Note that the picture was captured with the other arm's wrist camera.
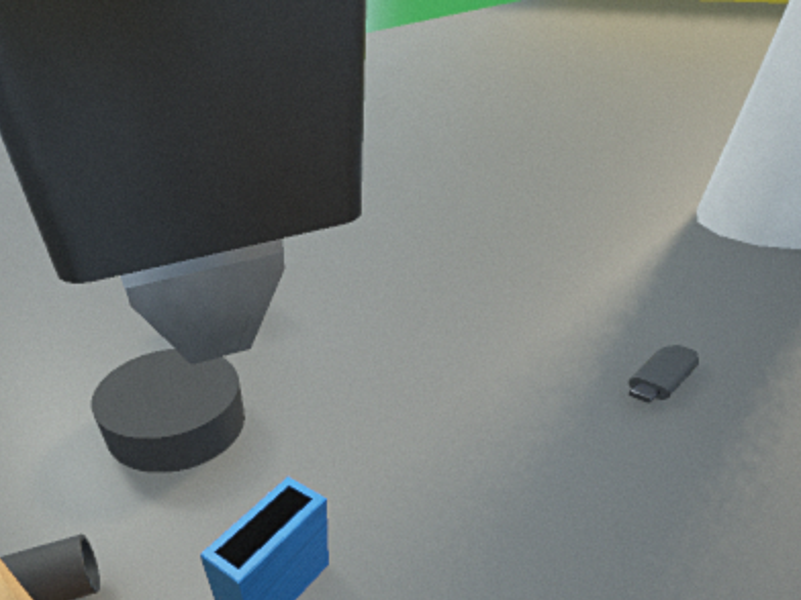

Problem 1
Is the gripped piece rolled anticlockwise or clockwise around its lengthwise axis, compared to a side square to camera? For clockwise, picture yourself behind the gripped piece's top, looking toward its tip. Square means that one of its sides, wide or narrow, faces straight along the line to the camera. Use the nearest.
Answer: Anticlockwise

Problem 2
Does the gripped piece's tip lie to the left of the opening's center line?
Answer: Yes

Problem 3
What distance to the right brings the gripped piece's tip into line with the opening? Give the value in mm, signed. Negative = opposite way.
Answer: 3

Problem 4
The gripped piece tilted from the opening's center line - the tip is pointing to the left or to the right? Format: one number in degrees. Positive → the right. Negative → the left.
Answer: 0

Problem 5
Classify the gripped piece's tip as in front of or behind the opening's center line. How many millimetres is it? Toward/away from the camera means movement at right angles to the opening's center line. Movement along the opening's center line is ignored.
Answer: 5 mm behind

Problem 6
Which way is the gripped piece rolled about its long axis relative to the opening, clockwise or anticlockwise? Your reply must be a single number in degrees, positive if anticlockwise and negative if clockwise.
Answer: -30

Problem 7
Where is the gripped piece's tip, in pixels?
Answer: (219,352)

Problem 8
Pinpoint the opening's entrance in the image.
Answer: (265,524)

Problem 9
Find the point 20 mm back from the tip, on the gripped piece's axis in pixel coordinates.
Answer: (198,248)

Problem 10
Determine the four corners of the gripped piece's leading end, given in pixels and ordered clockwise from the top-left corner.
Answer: (188,356), (246,340), (250,349), (191,364)

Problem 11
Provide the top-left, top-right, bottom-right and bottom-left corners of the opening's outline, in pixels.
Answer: (213,552), (288,484), (313,498), (238,570)

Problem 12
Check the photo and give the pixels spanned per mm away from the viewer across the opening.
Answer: 3.1

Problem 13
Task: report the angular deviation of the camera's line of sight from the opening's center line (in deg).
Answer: 40

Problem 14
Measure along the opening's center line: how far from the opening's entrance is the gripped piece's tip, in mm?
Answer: 47 mm

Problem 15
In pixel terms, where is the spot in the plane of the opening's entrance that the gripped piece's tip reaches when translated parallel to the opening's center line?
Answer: (250,513)
